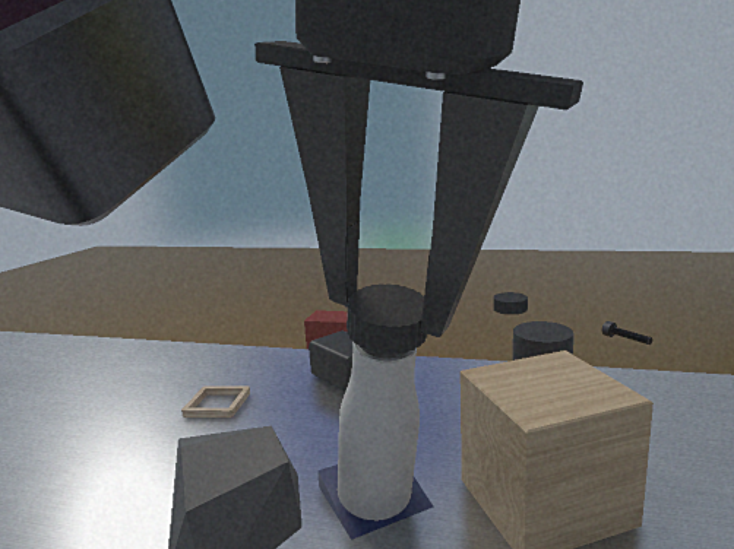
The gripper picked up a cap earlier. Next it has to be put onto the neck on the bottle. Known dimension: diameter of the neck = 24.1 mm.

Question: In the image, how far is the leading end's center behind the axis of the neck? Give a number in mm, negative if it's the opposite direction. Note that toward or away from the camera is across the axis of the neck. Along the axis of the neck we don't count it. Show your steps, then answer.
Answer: Leading end at (387, 330), neck at (385, 342)
Gap along the axis ≈ 5.0 mm
Pushed straight on, it lands at (386, 341)
Its miss has a component of 1.2 px away from the viewer
Scale that way ≈ 1.52 px/mm
Offset = 1.2 / 1.52 = 0.8 mm
So: +0.8
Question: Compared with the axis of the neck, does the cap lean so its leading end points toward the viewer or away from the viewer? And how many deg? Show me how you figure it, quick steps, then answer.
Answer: Leading end at (387, 330)
10 mm back along its center line: (389, 307)
If it were straight, that would be at (389, 307)
The difference has a component of 0.0 px away from the viewer
At about 1.42 px/mm, that's 0.0 / 1.42 = 0.0 mm
Its back end leans asin(0.0 / 10) = 0° that way
So: 0 deg
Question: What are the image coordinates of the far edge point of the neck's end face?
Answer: (386, 325)
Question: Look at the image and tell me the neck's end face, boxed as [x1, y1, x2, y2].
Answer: [354, 325, 415, 361]
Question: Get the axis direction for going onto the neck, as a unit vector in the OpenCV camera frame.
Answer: [-0.07, 0.88, 0.47]
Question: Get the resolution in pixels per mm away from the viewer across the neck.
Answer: 1.5
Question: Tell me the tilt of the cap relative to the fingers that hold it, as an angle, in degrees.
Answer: 0 deg
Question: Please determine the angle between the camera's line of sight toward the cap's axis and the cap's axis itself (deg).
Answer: 56 deg
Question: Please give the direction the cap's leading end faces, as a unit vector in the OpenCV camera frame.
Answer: [-0.07, 0.88, 0.47]
